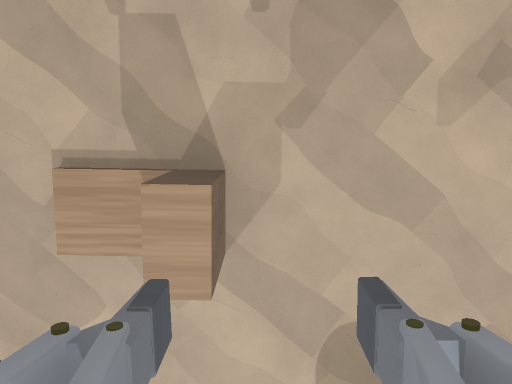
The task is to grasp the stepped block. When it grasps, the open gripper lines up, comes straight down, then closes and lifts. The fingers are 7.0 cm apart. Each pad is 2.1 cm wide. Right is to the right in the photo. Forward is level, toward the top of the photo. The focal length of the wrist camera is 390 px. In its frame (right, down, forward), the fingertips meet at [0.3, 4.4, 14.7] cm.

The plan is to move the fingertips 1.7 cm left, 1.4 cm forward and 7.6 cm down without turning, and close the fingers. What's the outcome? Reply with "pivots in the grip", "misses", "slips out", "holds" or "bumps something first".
bumps something first

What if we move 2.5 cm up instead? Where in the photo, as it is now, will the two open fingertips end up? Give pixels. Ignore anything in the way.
[152, 345] and [376, 343]

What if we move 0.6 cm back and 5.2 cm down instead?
[194, 274] and [331, 272]

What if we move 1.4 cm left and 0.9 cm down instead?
[140, 299] and [315, 297]

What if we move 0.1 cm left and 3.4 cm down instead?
[185, 276] and [336, 274]

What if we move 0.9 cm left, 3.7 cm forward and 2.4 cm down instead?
[159, 200] and [324, 198]

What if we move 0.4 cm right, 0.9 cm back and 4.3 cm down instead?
[199, 287] and [342, 286]

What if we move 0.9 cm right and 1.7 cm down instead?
[201, 291] and [367, 289]
